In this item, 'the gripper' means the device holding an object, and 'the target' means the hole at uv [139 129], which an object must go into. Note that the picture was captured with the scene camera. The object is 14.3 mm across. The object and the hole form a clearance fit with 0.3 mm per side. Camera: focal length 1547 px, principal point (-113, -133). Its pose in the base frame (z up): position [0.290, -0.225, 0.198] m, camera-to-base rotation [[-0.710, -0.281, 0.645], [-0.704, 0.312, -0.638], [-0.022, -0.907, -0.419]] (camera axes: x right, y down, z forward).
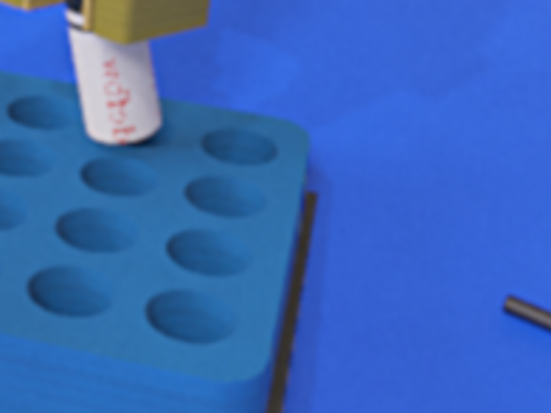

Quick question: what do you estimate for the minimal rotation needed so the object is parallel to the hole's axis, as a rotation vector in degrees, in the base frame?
[7, -10, -1]
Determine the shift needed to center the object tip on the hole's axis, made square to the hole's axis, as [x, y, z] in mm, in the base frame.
[2.9, -9.4, -1.1]
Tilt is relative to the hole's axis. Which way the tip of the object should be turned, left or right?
It should be turned to the left.
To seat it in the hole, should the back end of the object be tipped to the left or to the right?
right
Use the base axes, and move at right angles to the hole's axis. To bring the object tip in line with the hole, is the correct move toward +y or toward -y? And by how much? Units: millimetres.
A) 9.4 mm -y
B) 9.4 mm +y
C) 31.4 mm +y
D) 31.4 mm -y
A
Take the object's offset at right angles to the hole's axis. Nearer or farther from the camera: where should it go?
farther
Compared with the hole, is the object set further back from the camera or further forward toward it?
Further forward
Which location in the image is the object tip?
(124, 125)
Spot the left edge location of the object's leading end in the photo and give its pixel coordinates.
(87, 128)
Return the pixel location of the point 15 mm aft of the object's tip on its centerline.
(112, 55)
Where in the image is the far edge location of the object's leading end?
(125, 108)
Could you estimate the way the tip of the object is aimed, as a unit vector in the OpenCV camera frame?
[0.20, 0.94, 0.29]
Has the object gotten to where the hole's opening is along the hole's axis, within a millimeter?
No
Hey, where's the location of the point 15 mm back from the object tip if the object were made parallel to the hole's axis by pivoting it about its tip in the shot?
(129, 55)
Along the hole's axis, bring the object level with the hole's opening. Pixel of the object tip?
(122, 150)
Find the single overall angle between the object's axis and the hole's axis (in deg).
12 degrees
